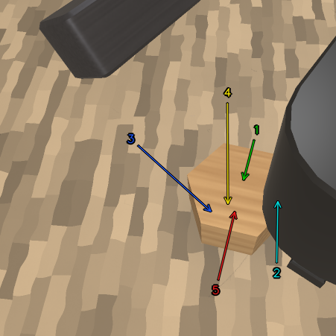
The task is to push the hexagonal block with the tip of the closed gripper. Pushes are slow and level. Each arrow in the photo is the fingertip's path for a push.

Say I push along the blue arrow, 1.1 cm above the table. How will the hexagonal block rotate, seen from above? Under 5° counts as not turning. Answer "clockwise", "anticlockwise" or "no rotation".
anticlockwise
